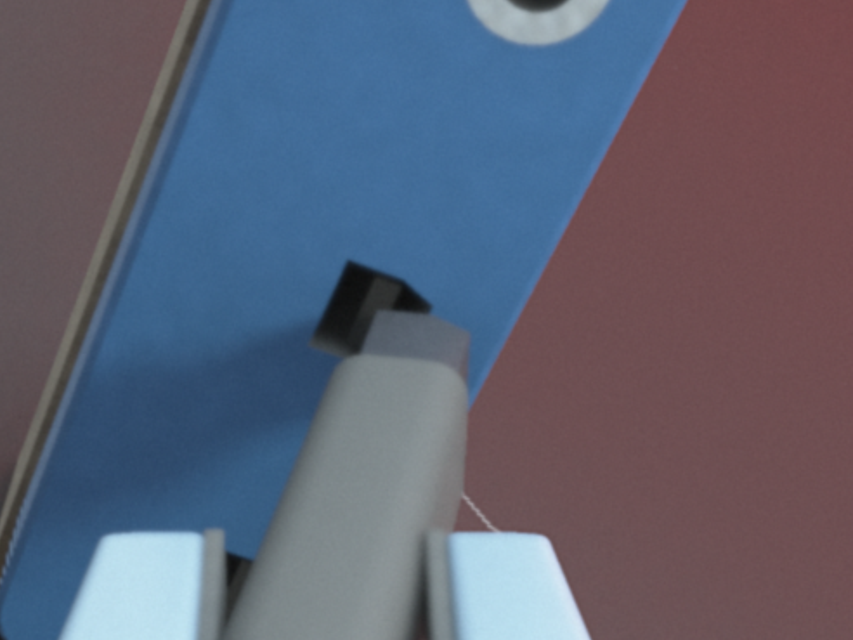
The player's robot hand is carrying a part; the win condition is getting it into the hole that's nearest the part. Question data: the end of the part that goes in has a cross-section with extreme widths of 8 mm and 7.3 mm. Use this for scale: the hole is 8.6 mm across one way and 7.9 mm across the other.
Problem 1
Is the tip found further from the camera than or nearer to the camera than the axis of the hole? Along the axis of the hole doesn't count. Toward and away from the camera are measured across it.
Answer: further
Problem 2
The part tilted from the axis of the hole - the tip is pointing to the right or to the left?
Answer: right
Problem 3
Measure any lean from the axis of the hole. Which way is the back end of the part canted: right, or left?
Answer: It's canted left.
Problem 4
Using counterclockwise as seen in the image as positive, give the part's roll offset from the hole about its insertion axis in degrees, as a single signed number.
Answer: 22
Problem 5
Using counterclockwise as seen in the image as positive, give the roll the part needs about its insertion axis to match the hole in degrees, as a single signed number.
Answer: -22
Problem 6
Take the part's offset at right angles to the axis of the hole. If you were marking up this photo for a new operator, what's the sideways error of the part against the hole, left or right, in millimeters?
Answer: Right, 4 mm
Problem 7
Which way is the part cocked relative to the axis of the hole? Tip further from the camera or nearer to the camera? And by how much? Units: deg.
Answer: 4° further
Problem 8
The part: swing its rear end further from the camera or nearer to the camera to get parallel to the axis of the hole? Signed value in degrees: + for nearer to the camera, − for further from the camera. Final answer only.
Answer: -4
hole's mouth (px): (373, 319)
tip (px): (422, 358)
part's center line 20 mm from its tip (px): (379, 489)
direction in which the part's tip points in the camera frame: [0.20, -0.50, 0.84]
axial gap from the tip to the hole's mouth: 0.3 cm
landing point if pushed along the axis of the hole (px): (422, 337)
